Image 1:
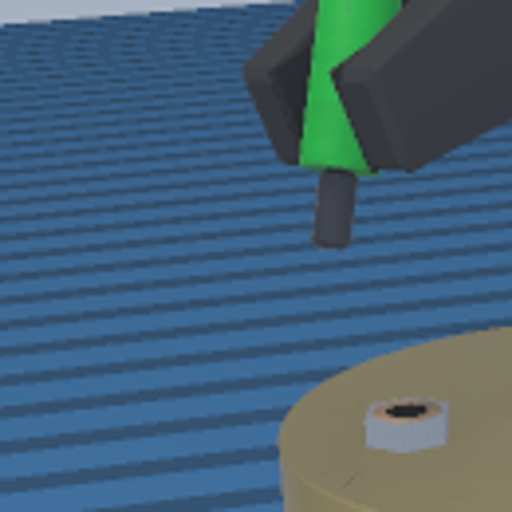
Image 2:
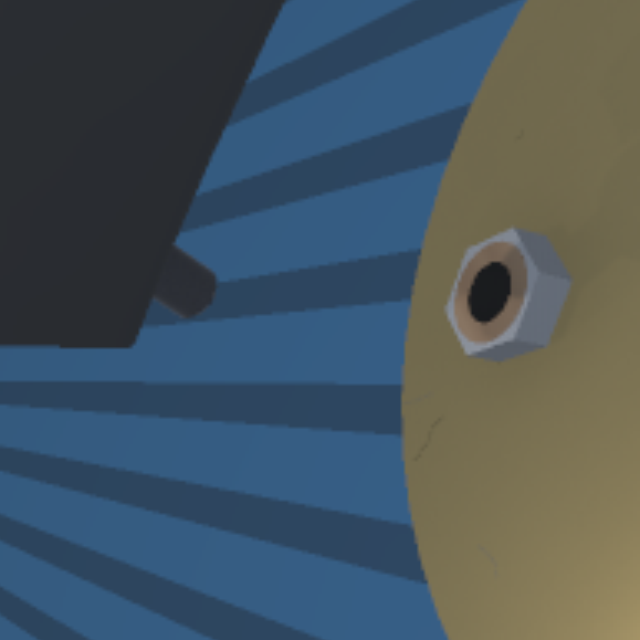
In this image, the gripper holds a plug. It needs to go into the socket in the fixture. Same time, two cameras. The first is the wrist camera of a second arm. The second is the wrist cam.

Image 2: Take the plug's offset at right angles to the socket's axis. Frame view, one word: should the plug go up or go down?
up
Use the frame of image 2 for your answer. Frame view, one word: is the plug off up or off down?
down
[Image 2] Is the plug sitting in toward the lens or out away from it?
out
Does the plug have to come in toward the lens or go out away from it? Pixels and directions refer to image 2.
in
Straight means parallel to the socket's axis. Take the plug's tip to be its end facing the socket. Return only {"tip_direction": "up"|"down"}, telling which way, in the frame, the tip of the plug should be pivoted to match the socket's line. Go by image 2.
{"tip_direction": "up"}
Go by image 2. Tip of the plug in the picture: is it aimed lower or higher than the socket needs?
lower
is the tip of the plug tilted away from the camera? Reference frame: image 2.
yes
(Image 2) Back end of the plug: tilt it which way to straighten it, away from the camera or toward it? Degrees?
Away from the camera, 11°
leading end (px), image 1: (330, 249)
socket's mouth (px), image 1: (406, 411)
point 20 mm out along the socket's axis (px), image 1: (398, 278)
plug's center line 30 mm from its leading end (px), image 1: (356, 35)
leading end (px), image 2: (201, 297)
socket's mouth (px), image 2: (489, 292)
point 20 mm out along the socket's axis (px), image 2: (319, 253)
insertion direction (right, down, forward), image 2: [0.93, 0.13, 0.34]
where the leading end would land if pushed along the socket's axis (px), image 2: (418, 341)
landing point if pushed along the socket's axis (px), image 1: (343, 429)
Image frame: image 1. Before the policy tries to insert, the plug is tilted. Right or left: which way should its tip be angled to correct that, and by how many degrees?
Right, 11 degrees
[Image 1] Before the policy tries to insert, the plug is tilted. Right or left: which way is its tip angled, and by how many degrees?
Left, 11 degrees
